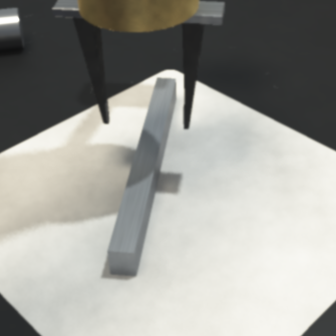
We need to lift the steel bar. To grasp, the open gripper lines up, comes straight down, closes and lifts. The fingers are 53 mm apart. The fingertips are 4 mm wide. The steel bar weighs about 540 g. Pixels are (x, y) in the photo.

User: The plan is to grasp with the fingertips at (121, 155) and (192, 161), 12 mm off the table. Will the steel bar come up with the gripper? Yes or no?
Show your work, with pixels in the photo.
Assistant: Way in: clear.
The fingers overlap it by 9 mm from their tips.
Width at the pads: 16 mm
Once gripped, the pads press on it head-on.
Weight: about 540 g
Center of mass: (148, 160), 1 mm horizontally from the middle of where it's gripped
The pads can hold that.
Answer: Yes
